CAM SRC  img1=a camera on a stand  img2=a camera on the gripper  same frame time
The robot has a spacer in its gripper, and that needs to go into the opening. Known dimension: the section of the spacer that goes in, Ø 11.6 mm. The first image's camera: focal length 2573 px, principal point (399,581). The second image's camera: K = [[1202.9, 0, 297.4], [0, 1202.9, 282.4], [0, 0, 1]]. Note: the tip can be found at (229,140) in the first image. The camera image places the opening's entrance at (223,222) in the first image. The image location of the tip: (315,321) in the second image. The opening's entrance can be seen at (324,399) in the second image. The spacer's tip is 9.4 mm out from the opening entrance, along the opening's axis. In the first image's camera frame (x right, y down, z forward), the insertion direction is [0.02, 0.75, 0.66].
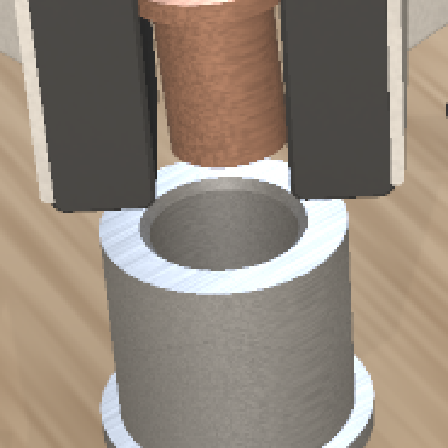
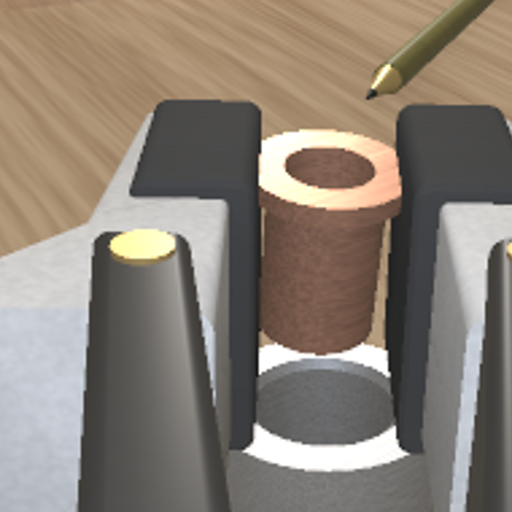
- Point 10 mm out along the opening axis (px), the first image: (216,136)
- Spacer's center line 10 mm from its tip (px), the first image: (217,45)
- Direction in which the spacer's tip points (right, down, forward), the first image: [0.08, 0.80, 0.59]
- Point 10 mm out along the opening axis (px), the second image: (327,316)
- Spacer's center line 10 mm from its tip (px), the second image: (323,236)
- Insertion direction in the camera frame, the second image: [-0.02, 0.88, 0.47]
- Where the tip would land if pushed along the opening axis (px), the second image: (312,399)
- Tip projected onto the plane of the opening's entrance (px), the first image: (235,221)

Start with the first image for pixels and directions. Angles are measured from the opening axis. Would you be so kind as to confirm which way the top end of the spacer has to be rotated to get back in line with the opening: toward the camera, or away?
Toward
